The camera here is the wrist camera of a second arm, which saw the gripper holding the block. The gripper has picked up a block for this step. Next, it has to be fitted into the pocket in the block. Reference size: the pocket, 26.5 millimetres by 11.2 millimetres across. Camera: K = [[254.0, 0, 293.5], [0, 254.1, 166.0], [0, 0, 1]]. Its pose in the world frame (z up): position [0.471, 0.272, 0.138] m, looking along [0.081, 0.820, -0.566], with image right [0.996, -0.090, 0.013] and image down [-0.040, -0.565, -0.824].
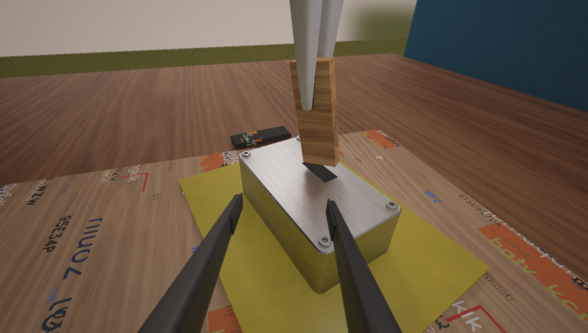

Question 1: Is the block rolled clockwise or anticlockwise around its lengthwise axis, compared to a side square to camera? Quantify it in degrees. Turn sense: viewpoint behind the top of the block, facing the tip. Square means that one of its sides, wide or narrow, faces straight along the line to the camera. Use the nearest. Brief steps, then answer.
Across its tip, its midline runs from [305, 159] to [337, 164]
Square to the camera, that would run from [304, 163] to [338, 160]
So it's rolled about 26° clockwise
So: Clockwise, 26°
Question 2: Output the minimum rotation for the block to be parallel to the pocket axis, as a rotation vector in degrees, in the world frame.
[3, 9, 0]
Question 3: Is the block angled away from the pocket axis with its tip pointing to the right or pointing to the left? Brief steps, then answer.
Tip at [321, 161]
30 mm back along its center line: [317, 119]
If it were straight, that would be at [324, 120]
The difference has a component of 7.9 px to the left
At about 1.67 px/mm, that's 7.9 / 1.67 = 4.7 mm
Its top leans asin(4.7 / 30) = 9° that way, so its tip points to the right
So: Right
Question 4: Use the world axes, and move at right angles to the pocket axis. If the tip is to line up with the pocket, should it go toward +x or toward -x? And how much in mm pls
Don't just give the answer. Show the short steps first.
Move to the right ≈ -1.0 mm, along [0.98, -0.22, 0.00]
Move away from the viewer ≈ -0.6 mm, along [0.22, 0.98, 0.00]
x: -1.0 × 0.98 + -0.6 × 0.22 = -1.1 mm
So: -x, 1.1 mm
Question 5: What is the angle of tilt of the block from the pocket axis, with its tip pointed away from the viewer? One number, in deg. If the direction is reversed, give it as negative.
-1
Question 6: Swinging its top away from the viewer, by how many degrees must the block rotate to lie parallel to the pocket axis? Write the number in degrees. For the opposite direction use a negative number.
-1
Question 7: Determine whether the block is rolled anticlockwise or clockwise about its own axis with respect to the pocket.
Anticlockwise
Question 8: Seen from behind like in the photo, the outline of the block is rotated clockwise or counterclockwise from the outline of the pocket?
counterclockwise
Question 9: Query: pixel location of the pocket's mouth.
[319, 169]
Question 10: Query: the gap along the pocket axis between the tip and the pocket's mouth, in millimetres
6.2 mm
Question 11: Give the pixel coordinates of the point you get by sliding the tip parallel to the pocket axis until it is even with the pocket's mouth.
[320, 169]
